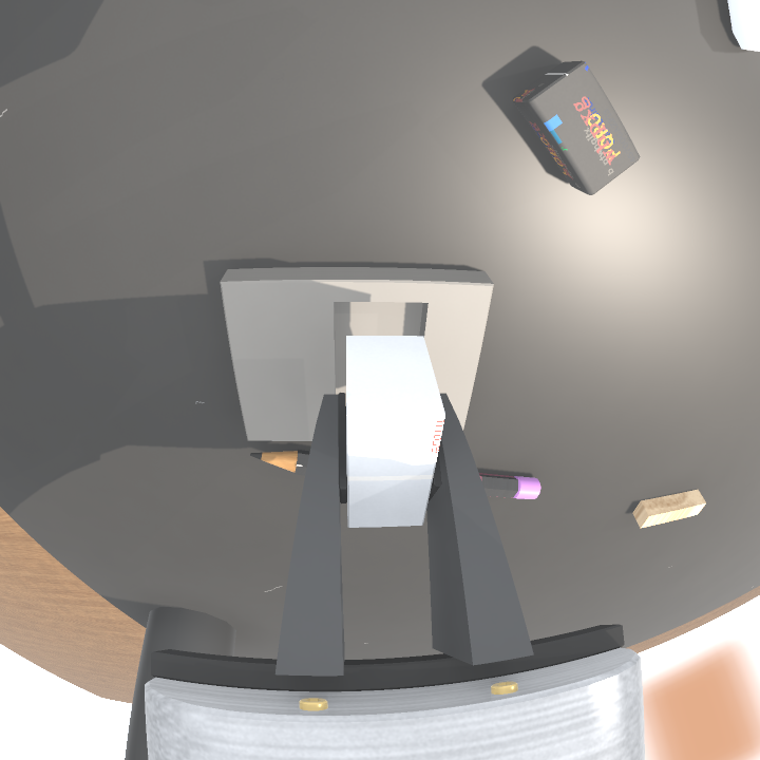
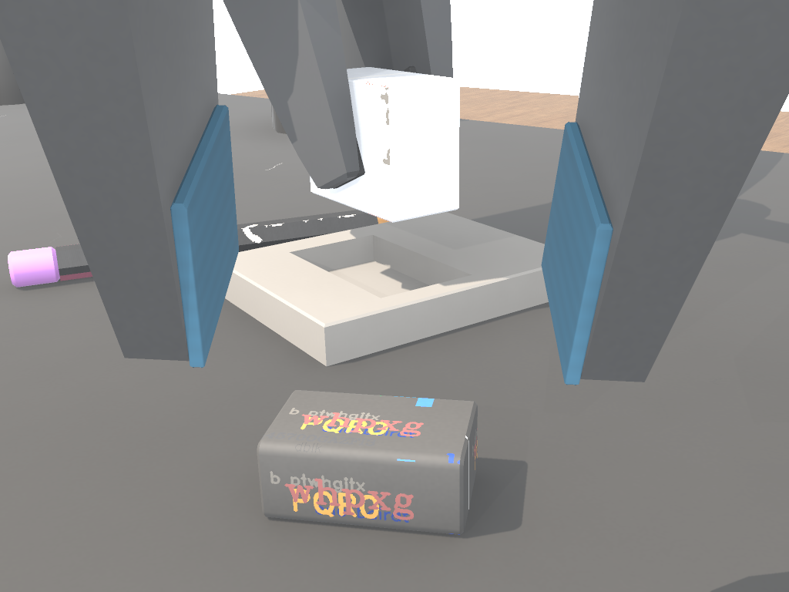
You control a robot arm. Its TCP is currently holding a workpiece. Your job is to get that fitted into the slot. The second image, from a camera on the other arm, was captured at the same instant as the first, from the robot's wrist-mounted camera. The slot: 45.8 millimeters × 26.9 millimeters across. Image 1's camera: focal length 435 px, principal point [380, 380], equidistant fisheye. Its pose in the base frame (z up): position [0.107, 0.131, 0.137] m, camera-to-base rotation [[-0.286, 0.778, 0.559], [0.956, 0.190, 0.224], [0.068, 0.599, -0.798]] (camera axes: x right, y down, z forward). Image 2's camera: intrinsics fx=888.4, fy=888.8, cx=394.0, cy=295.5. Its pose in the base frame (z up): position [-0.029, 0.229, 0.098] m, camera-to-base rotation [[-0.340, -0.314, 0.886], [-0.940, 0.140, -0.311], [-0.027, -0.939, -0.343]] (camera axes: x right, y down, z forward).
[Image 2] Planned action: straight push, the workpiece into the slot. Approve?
Yes. It's lined up and straight, so push it straight in.
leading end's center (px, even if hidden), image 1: [381, 394]
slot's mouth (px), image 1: [378, 367]
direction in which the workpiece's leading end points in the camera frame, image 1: [-0.07, -0.60, 0.80]
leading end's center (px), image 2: [381, 201]
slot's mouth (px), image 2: [376, 263]
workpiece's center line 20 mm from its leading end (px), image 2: [379, 120]
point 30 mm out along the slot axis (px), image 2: [372, 148]
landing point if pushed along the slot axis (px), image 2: [383, 265]
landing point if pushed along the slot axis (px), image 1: [377, 359]
